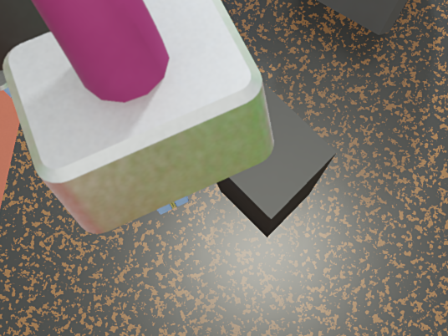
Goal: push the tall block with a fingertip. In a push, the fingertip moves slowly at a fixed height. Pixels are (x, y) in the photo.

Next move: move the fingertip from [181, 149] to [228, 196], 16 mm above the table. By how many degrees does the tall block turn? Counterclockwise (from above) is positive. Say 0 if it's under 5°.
27
